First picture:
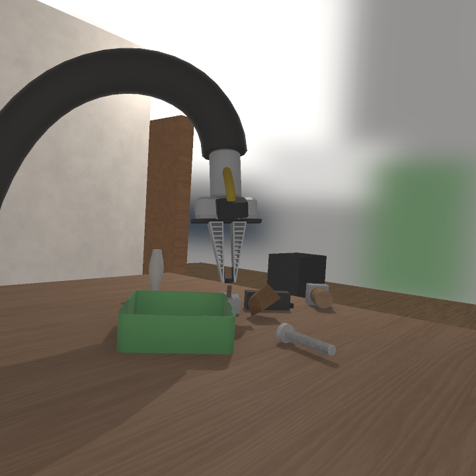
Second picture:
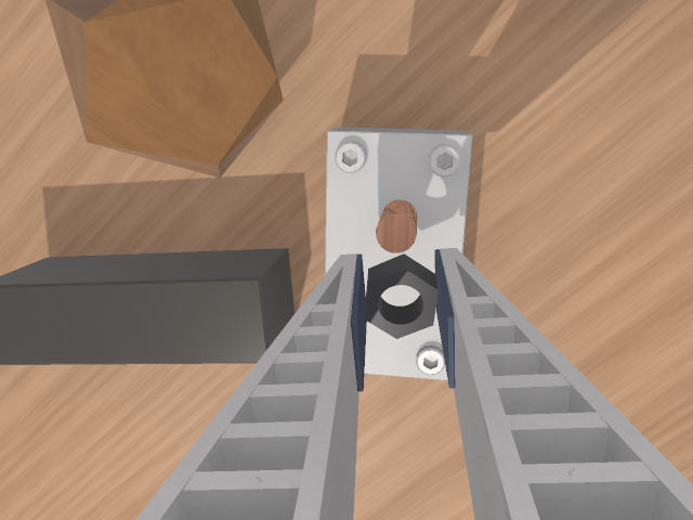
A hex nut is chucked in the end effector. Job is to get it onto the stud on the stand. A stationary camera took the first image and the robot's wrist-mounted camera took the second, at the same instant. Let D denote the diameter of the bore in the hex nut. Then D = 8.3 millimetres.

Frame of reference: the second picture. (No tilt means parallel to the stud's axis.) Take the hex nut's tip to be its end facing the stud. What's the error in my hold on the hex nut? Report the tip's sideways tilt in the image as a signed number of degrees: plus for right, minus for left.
-5°

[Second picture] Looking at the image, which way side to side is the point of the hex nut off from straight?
Left

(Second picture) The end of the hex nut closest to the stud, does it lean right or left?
It leans left.

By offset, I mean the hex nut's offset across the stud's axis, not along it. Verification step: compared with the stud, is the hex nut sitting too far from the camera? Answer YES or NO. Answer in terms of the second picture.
YES

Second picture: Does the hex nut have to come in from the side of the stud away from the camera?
Yes

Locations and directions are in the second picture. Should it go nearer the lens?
Yes

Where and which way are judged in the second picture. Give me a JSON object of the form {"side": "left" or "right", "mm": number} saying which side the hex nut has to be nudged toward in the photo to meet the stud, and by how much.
{"side": "left", "mm": 2.4}

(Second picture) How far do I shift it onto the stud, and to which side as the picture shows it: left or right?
2.4 mm to the left

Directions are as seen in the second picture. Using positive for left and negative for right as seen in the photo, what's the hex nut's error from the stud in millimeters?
-2.4 mm

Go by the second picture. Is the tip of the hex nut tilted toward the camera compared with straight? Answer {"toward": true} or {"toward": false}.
{"toward": true}

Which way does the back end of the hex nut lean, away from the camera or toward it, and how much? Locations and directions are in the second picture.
Away from the camera, 10 degrees.
